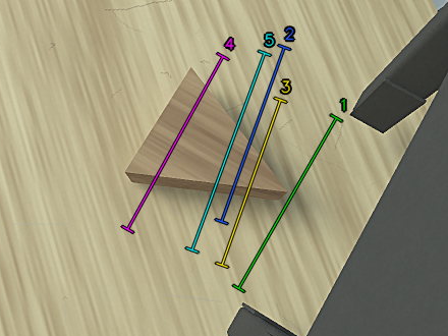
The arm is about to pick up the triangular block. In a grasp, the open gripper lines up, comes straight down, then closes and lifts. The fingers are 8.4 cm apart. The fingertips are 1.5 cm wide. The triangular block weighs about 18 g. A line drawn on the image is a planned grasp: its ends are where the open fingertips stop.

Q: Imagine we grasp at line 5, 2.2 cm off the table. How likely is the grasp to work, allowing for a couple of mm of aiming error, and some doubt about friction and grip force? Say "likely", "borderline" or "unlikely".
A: unlikely
